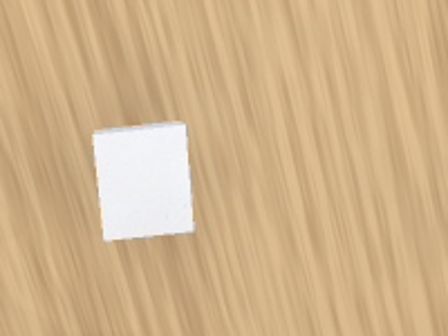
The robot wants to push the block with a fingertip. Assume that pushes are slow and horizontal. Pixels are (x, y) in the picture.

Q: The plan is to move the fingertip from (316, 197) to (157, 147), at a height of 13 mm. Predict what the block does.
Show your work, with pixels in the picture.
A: In the picture, it goes mostly left.
The center of mass is at (142, 178).
The push's line passes above the center of mass.
Pushing left, above the center of mass, turns it counterclockwise.
Answer: It slides, and turns counterclockwise by about 30° (seen from above).
